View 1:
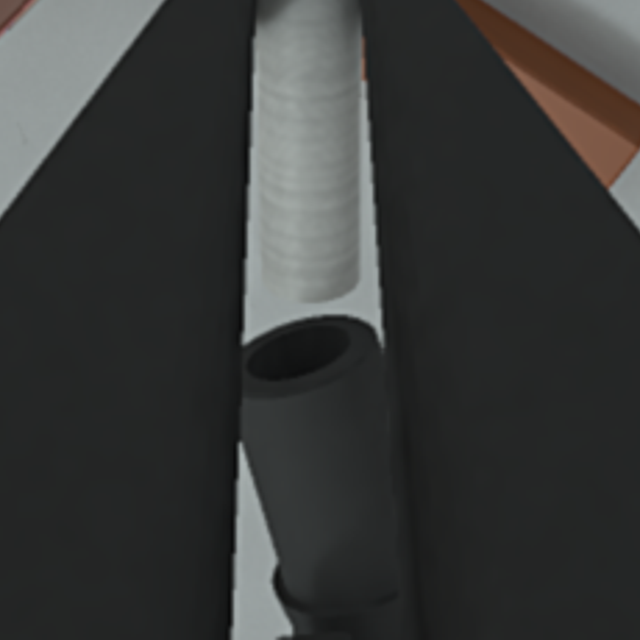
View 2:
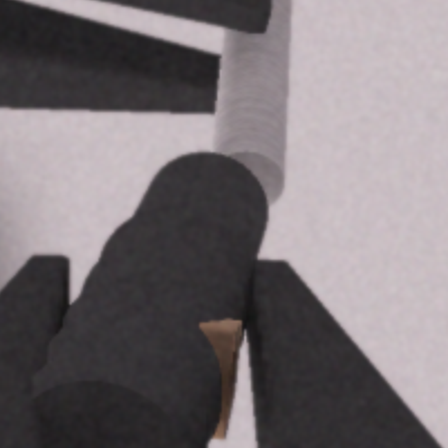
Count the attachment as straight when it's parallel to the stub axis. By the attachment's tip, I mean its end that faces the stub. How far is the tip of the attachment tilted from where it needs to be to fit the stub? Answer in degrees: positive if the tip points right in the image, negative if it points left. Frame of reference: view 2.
+6°

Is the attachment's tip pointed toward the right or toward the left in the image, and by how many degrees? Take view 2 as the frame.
Toward the right, 6°

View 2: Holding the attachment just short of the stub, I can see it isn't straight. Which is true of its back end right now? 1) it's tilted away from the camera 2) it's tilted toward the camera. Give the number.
2

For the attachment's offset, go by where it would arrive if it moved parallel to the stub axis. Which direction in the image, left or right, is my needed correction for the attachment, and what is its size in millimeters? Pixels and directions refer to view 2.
Right, 3.3 mm

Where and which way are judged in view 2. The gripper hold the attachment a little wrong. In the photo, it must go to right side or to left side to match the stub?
Right side
